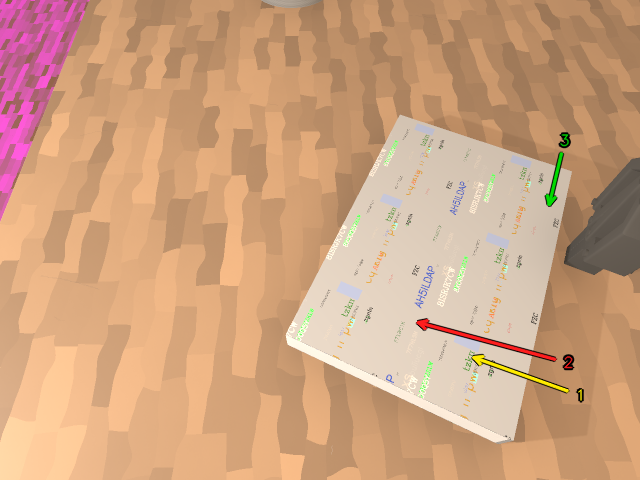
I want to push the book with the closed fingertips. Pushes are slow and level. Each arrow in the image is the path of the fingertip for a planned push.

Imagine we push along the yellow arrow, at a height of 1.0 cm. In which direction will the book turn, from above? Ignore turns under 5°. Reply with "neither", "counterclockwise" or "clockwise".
clockwise
